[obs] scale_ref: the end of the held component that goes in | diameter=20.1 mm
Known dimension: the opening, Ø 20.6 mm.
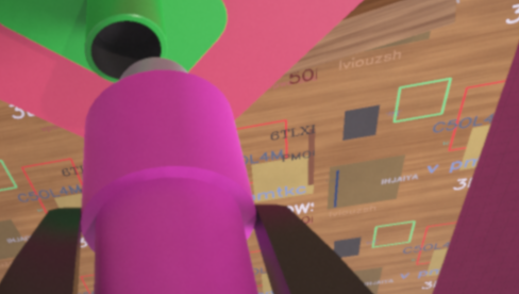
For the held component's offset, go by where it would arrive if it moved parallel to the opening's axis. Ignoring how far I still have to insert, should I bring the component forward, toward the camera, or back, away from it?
I should bring it forward.

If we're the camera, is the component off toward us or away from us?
away from us

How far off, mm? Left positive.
-7.3 mm
